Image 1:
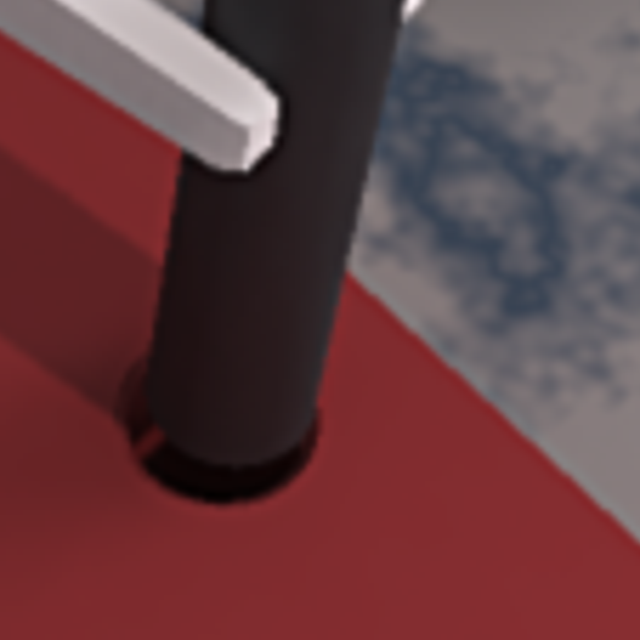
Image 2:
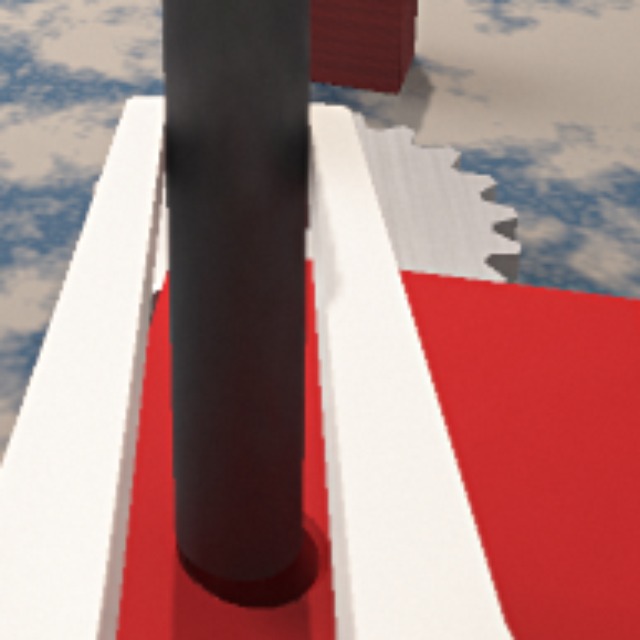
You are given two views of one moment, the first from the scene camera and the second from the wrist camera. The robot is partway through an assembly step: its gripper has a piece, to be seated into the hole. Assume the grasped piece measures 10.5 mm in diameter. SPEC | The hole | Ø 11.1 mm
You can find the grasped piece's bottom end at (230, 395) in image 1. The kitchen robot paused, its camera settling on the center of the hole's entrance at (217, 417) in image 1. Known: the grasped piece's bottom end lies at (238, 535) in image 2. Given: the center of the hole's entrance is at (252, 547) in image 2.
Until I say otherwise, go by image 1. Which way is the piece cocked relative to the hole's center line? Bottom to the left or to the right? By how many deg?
Left, 1°

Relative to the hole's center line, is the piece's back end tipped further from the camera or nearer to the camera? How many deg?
Further, 1°

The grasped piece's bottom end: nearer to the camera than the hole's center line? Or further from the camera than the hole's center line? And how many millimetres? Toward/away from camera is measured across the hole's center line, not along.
Further, 1.0 mm

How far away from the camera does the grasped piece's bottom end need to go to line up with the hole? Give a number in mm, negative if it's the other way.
-1.0

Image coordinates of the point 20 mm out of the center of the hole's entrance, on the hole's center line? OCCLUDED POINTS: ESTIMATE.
(243, 238)

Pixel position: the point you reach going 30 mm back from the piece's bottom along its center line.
(284, 110)

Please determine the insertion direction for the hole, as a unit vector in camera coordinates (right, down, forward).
[-0.06, 0.61, 0.79]

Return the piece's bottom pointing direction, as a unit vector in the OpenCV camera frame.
[-0.08, 0.62, 0.78]

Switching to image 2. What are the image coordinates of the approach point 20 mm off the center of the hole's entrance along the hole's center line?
(257, 348)

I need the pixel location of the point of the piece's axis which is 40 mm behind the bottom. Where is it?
(236, 106)

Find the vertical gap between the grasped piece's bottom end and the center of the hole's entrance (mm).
1.2 mm

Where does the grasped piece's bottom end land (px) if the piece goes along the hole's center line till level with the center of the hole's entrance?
(238, 546)

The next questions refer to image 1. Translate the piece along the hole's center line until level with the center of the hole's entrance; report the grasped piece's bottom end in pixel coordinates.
(228, 404)
